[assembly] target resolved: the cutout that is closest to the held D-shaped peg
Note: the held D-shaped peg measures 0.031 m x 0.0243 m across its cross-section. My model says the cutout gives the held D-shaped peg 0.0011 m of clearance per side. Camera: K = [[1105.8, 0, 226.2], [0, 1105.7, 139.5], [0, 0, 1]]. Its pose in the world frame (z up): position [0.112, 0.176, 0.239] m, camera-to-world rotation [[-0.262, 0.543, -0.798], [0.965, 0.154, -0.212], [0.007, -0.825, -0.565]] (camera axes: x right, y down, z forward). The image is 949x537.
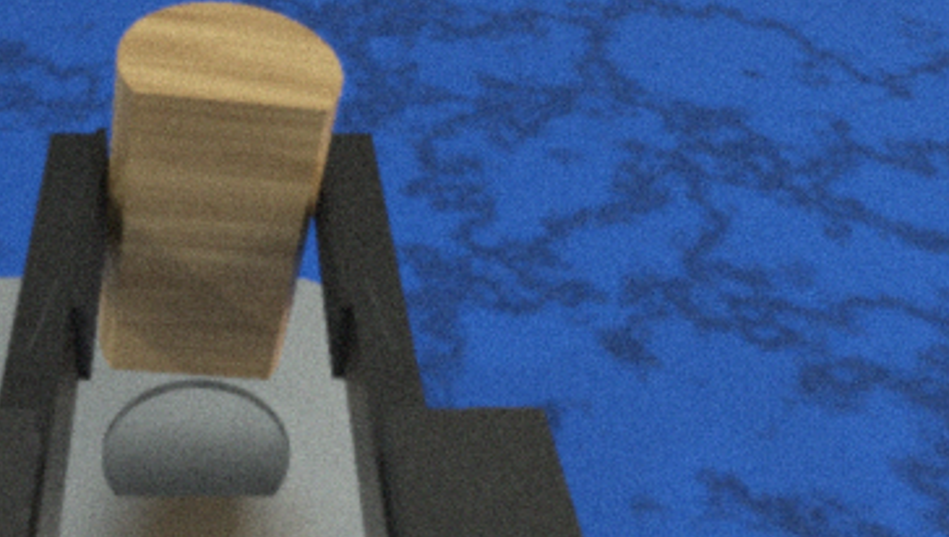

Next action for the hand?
Tilt the held D-shaped peg's top 6° to the left and 4° away from the viewer, pivoting on its tip. Move the held D-shaped peg 5.3 mm toward the viewer. Then guide it straight in.

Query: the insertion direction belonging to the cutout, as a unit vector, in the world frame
[0.00, 0.00, -1.00]

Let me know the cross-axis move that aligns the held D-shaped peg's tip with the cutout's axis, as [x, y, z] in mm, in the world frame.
[4.9, 2.1, 0.0]

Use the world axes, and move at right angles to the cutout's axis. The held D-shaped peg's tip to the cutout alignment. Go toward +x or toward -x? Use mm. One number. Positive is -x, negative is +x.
-4.9

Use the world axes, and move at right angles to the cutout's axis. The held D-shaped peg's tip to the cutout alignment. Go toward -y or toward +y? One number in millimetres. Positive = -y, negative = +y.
-2.1

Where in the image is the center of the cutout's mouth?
(195, 449)

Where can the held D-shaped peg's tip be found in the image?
(191, 333)

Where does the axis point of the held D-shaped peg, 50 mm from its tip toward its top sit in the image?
(226, 94)

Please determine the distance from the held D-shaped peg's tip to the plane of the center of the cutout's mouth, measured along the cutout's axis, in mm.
22.9 mm

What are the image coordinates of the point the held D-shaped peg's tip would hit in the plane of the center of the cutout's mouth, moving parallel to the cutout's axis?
(192, 426)

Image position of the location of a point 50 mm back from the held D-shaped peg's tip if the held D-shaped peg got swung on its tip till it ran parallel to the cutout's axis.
(187, 77)
